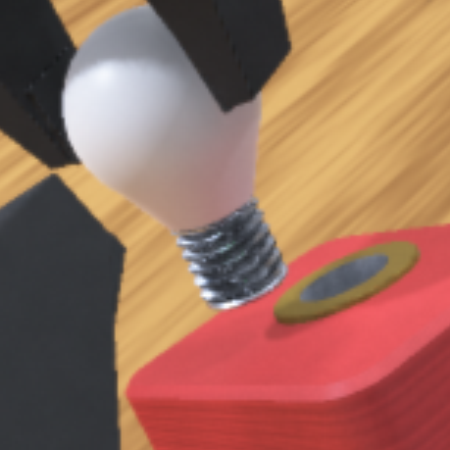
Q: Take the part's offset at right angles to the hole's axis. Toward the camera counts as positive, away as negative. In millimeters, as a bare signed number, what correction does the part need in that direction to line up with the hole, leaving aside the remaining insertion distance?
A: -8.6
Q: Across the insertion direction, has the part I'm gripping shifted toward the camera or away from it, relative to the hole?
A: It has shifted toward the camera.
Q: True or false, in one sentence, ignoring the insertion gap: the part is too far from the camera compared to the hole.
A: False, it is not too far from the camera.
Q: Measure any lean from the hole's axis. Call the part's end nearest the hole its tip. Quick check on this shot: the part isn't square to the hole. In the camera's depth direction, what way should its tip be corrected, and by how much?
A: Toward the camera, 6°
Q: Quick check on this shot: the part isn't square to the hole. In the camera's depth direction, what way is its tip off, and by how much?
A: Away from the camera, 6°
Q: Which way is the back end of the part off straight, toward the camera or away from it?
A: Toward the camera, by 6°.
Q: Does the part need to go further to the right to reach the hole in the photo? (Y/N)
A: Y
